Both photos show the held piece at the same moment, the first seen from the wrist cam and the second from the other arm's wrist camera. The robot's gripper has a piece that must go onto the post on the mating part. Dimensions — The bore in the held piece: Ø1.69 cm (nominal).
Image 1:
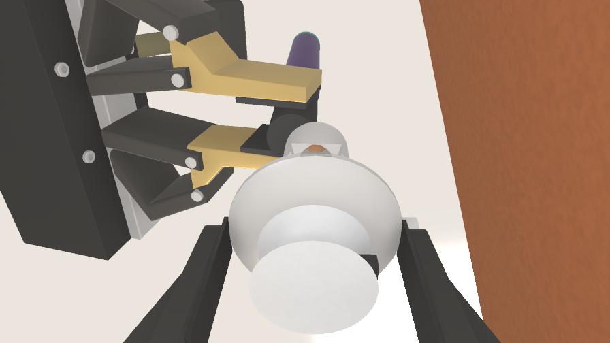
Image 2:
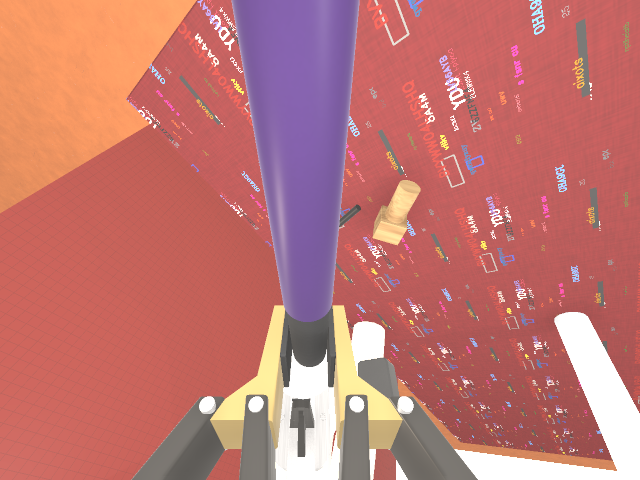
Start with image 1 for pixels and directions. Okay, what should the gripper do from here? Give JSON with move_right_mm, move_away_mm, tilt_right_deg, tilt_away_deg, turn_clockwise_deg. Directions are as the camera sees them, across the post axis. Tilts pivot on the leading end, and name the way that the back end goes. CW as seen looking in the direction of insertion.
{"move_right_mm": -8.3, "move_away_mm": -3.8, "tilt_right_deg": 0, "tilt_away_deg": 0, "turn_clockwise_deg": 0}
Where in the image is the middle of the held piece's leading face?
(316, 150)
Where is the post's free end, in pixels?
(291, 138)
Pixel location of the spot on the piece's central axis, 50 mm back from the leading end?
(314, 253)
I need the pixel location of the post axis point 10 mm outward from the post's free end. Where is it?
(289, 151)
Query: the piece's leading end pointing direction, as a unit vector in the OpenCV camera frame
[0.03, -0.49, 0.87]
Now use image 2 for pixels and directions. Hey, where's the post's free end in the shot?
(309, 349)
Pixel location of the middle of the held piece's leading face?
(301, 334)
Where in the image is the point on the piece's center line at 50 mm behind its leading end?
(304, 367)
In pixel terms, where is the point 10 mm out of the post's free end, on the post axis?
(310, 357)
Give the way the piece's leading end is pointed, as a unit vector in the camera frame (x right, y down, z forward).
[0.00, -0.67, -0.74]
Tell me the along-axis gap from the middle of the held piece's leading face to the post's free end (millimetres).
0.2 mm
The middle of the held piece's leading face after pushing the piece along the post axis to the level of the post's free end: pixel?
(301, 334)
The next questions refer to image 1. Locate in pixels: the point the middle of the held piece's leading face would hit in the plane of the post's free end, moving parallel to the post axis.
(316, 150)
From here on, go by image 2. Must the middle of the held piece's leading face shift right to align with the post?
Yes
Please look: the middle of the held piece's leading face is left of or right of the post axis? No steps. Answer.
Left
